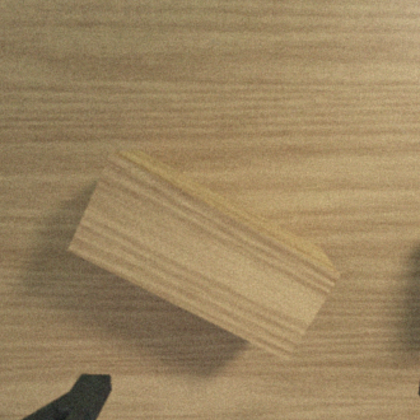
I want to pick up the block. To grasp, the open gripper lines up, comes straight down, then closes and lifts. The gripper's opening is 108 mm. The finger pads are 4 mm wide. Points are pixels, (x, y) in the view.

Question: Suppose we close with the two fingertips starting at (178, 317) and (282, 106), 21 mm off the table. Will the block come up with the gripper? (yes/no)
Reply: yes
